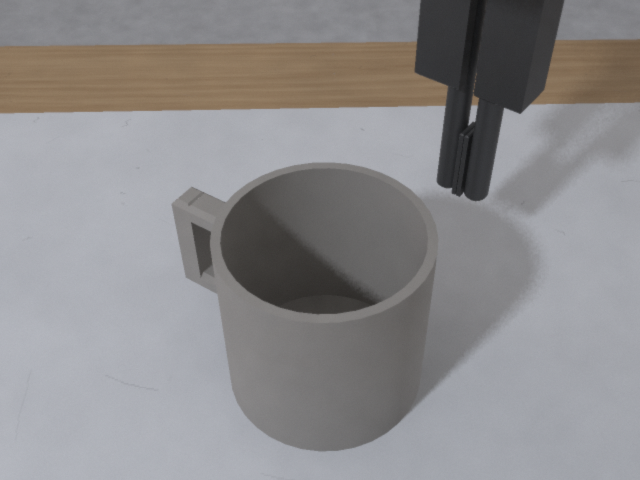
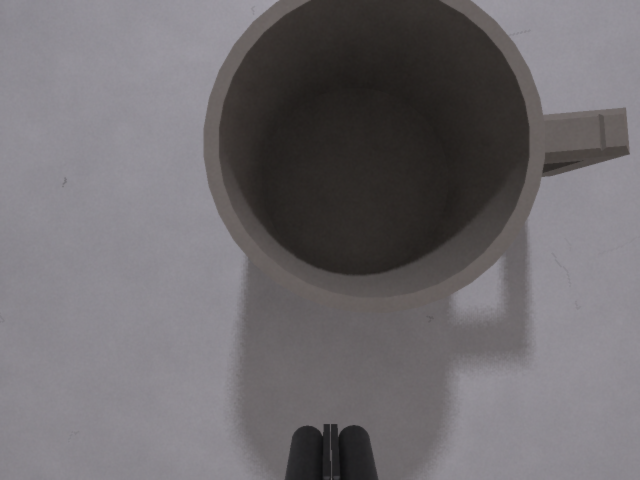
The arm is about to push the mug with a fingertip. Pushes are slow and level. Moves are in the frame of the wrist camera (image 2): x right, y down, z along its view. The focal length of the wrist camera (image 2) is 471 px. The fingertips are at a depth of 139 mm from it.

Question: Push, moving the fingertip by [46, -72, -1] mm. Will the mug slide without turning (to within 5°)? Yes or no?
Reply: No

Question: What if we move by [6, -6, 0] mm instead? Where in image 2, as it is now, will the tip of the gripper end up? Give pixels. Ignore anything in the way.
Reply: [352, 420]

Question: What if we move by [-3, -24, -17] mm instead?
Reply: [319, 375]
